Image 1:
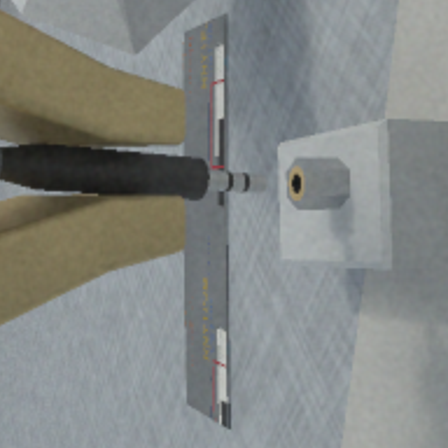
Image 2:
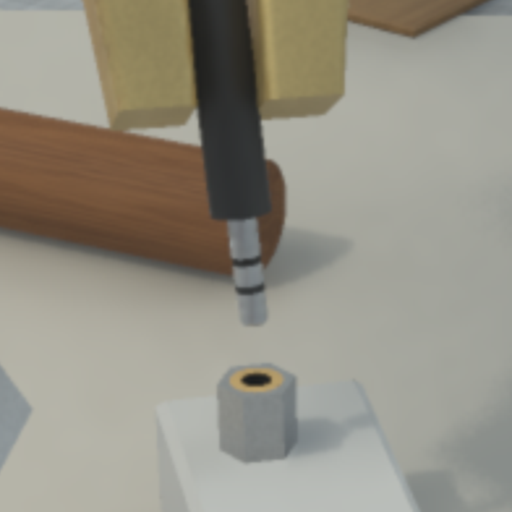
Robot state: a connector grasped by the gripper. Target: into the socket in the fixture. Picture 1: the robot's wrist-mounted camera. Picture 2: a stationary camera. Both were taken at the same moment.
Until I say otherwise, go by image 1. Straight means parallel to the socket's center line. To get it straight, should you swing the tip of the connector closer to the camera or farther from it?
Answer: closer

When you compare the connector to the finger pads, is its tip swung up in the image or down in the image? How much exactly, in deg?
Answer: down, 3.7 degrees

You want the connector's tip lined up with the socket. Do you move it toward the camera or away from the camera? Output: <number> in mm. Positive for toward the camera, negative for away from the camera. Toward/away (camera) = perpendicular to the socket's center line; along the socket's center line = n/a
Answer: -0.8

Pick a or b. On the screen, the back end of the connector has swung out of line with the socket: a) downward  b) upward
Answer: b

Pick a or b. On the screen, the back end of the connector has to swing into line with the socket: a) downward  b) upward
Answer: a
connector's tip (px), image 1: (263, 184)
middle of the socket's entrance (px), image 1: (296, 183)
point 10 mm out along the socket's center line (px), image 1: (248, 183)
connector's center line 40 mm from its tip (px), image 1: (59, 168)
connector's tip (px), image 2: (254, 324)
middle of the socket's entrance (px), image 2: (256, 380)
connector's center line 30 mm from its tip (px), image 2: (224, 81)
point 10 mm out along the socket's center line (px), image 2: (253, 306)
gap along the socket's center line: 7.2 mm
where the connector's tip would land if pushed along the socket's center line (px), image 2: (256, 377)
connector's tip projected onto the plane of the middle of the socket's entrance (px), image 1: (298, 184)

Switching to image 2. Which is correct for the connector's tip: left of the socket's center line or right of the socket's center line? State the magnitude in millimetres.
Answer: 0.0 mm
